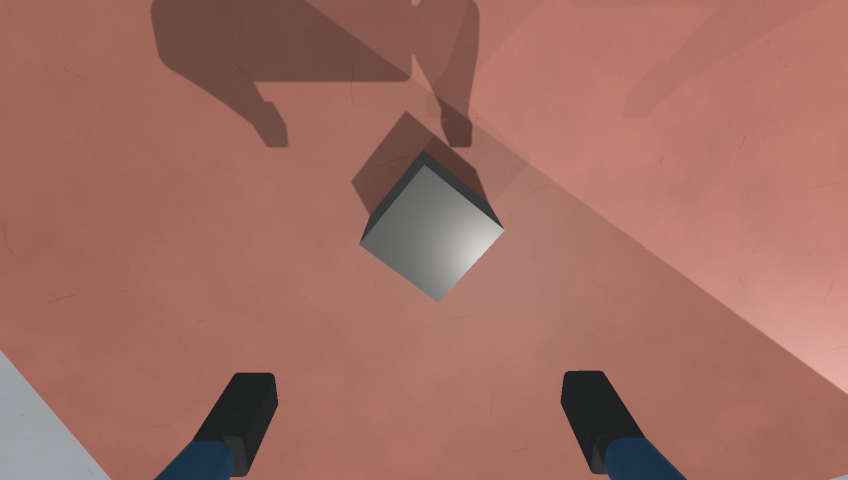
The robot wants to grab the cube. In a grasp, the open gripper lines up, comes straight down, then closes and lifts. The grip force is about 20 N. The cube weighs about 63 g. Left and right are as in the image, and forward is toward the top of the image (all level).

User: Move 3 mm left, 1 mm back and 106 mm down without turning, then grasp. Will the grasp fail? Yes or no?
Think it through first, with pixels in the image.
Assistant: Open fingertips: (338, 245) and (485, 244)
Their height above the table: 10 mm
Way in: clear.
The fingers overlap it by 31 mm from their tips.
They meet a corner or a slope.
That's too steep for friction to hold.
Answer: Yes

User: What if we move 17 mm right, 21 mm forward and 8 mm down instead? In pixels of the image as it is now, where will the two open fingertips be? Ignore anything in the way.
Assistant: (348, 295) and (629, 294)

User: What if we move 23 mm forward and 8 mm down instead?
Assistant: (277, 291) and (560, 290)
